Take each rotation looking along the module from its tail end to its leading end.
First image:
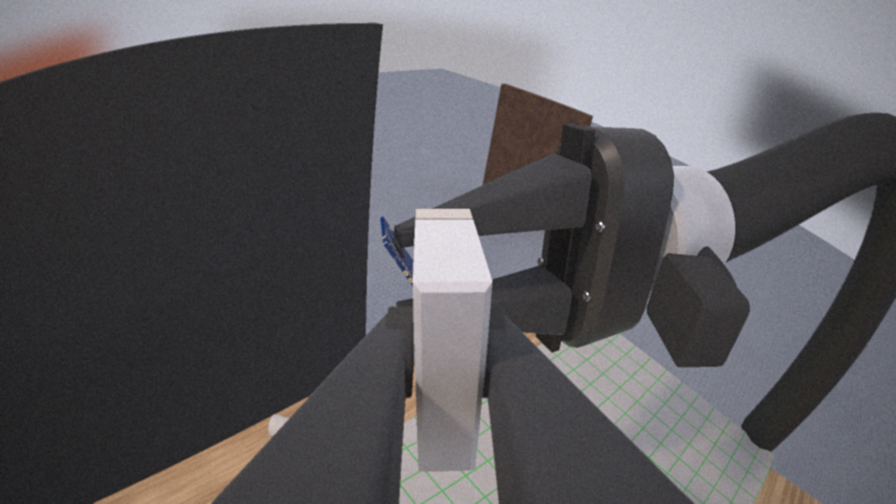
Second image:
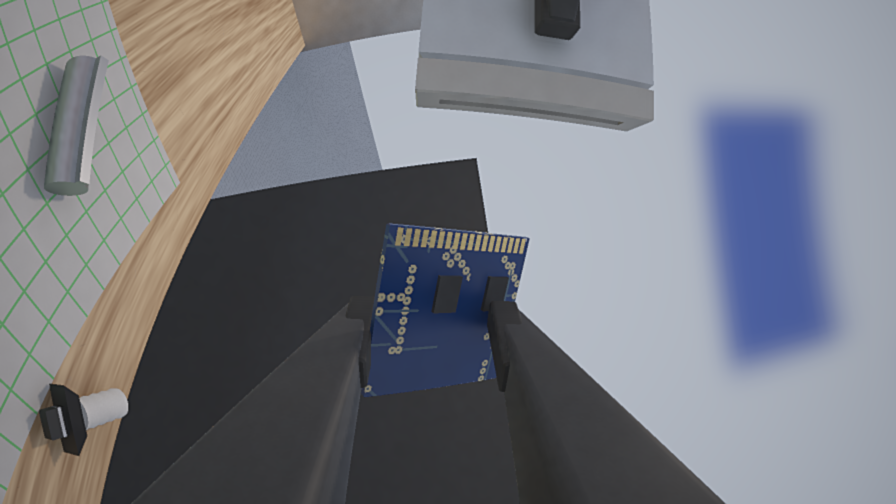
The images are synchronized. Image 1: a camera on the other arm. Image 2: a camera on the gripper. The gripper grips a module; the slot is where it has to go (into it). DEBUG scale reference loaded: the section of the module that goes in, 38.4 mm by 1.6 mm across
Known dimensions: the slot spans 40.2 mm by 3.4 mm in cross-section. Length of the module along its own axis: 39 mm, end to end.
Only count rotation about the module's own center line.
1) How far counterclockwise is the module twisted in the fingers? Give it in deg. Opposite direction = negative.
-31
